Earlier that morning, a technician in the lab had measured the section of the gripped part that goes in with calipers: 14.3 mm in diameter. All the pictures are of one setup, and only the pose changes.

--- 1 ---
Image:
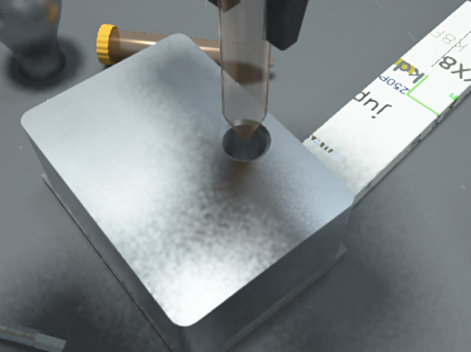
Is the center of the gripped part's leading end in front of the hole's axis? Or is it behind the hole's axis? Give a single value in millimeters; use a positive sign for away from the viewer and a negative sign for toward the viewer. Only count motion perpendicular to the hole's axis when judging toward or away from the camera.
0.0

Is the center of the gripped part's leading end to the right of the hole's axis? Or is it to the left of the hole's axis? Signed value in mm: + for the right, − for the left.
0.0

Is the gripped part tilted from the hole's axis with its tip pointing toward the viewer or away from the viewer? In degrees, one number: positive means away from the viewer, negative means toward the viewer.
0

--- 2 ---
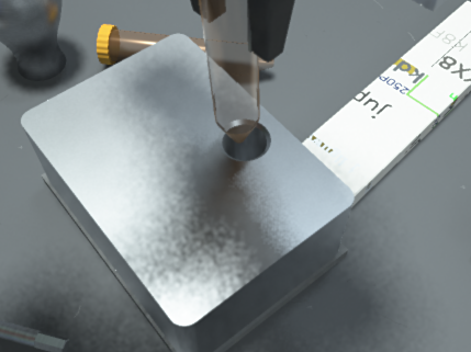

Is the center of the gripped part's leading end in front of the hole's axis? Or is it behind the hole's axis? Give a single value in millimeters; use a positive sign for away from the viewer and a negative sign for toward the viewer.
-1.8

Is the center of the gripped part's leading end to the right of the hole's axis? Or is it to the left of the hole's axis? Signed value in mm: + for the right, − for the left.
-1.8

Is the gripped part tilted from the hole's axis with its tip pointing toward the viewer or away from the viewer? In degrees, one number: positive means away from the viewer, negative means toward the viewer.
3

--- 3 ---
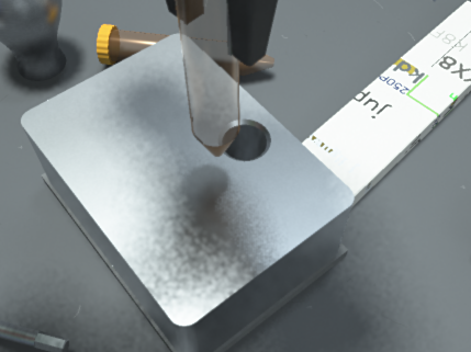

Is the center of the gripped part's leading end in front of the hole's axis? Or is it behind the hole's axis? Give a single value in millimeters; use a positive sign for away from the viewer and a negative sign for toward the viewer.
-12.3

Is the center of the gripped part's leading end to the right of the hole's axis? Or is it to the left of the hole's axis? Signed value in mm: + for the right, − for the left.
-8.9

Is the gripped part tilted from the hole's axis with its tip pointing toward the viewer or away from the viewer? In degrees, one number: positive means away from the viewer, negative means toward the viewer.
0

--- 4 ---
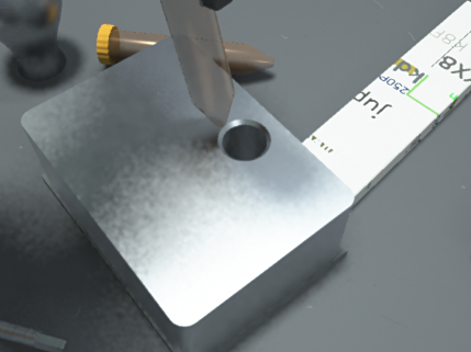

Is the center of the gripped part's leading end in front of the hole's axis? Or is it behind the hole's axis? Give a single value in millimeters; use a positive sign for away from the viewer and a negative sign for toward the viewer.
4.0

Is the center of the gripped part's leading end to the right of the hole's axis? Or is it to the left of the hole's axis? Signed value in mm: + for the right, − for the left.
-7.8

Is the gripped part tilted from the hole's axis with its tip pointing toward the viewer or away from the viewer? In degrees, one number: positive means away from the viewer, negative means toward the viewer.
-9

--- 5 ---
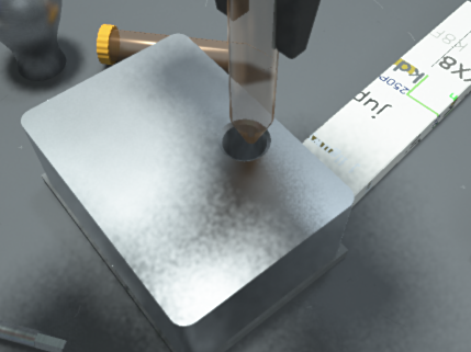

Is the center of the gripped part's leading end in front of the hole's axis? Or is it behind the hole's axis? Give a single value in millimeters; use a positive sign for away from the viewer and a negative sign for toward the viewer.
0.0

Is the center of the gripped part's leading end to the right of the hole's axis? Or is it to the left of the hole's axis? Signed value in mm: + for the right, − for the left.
2.2

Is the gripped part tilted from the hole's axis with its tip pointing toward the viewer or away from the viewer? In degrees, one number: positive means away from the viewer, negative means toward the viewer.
0

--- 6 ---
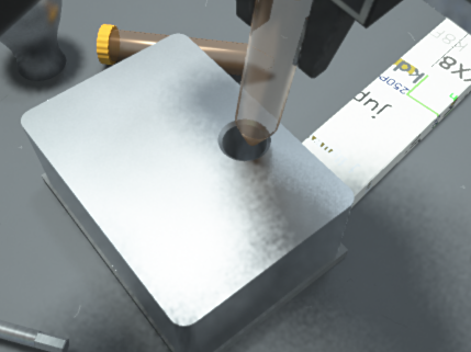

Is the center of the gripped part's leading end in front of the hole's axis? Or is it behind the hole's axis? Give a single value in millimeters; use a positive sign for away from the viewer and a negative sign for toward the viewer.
-1.5

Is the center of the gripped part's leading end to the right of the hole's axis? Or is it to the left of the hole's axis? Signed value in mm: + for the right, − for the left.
2.6

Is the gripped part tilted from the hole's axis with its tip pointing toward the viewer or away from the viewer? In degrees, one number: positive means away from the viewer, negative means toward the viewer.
5

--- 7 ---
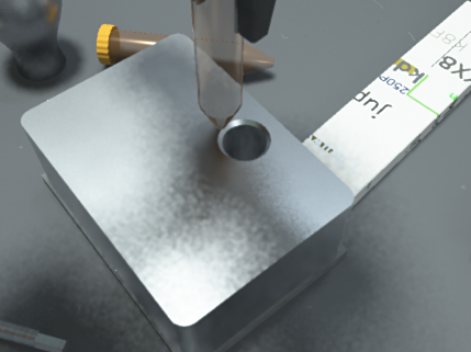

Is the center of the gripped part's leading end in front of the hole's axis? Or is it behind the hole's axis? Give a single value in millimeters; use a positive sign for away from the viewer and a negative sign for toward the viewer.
5.4

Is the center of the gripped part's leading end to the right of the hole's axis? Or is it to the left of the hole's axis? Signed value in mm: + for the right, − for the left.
-8.0

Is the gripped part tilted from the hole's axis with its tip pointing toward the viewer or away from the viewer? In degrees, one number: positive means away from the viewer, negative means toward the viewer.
1

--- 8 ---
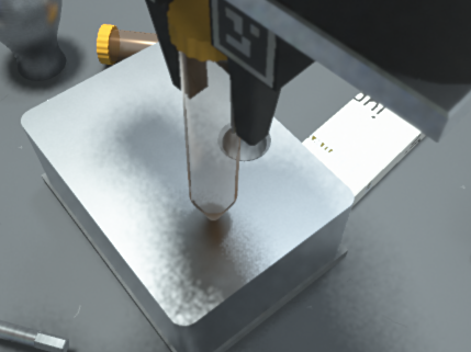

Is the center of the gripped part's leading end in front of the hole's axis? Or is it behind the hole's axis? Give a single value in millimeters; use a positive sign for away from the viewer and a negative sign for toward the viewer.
-29.6

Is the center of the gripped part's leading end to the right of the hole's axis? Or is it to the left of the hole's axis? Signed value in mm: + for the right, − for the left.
-10.7

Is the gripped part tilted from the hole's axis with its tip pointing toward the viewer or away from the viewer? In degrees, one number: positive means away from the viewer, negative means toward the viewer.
-1
